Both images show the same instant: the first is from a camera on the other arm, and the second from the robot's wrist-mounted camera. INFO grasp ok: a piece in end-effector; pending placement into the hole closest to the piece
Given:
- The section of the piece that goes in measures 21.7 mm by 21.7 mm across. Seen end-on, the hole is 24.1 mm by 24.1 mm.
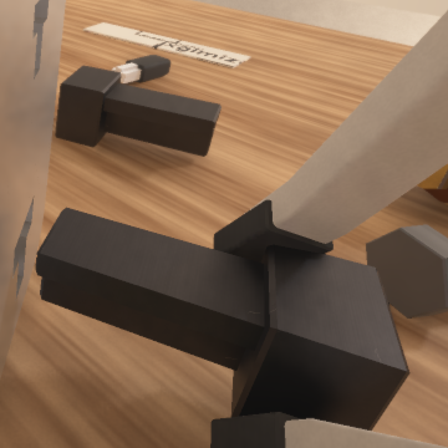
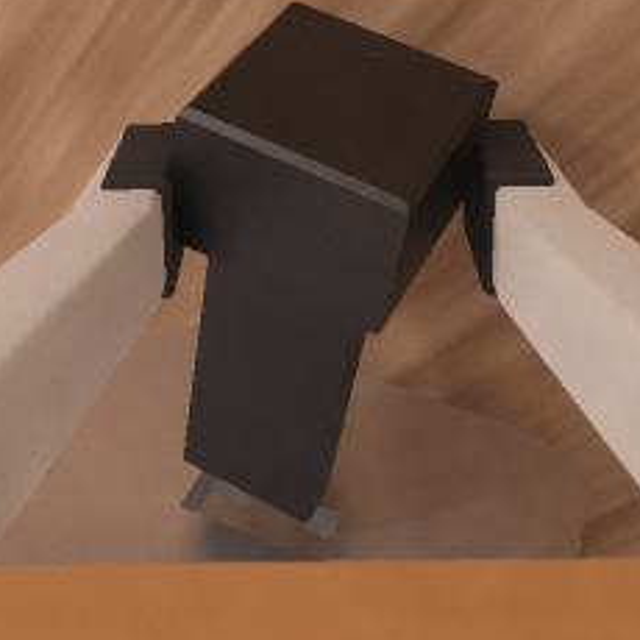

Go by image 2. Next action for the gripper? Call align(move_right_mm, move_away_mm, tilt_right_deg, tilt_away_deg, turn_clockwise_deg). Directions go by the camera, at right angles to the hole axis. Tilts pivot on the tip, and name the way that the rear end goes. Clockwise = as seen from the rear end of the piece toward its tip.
align(0.7, -0.8, -8, 4, -1)
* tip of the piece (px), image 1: [46, 259]
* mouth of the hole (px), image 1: [22, 255]
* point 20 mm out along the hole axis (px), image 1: [97, 272]
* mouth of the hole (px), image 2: [281, 476]
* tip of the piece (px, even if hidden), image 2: [275, 445]
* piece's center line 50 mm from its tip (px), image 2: [320, 219]
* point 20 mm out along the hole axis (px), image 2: [278, 390]
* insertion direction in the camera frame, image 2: [0.01, 0.81, 0.58]
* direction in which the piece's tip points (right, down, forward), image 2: [-0.14, 0.76, 0.63]
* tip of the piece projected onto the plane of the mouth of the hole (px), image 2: [276, 472]
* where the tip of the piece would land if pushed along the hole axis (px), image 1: [22, 254]
